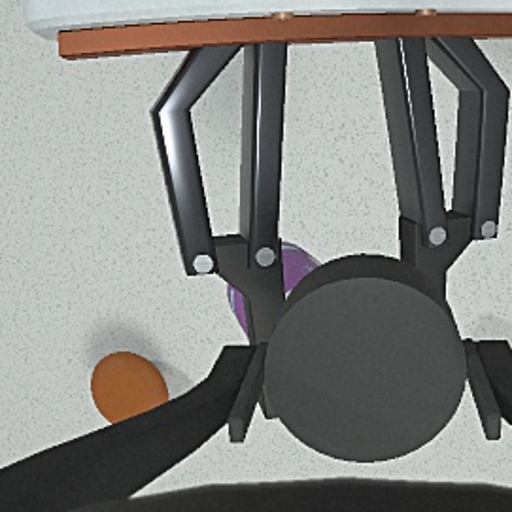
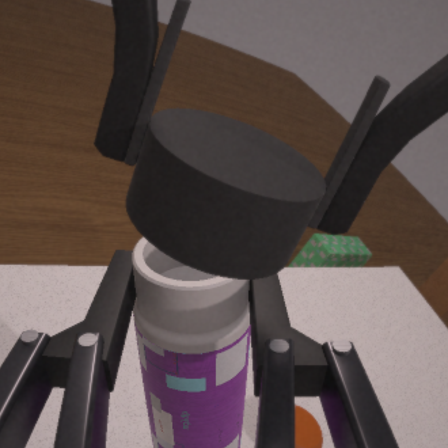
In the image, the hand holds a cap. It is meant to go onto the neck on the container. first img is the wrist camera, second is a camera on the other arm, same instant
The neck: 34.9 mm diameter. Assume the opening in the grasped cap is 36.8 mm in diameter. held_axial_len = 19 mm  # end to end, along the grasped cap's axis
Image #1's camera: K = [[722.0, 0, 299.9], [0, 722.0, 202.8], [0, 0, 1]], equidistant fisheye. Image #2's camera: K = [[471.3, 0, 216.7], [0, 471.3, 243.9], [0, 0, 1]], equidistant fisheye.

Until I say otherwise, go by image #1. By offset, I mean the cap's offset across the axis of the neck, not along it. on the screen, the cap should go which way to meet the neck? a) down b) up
a
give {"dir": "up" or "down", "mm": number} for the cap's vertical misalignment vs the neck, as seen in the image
{"dir": "up", "mm": 21}
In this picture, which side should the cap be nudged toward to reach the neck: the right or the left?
It should be nudged toward the right.
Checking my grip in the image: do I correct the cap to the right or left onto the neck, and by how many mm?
Right, 7 mm
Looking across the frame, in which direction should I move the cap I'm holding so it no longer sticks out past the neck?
To the right.
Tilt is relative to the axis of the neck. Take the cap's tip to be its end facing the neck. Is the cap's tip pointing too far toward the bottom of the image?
No
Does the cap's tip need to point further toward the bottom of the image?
Yes
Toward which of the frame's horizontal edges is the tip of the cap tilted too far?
Toward the top edge
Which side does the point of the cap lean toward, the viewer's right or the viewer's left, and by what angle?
The viewer's right, 19.2°
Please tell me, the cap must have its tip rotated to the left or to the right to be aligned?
To the left.
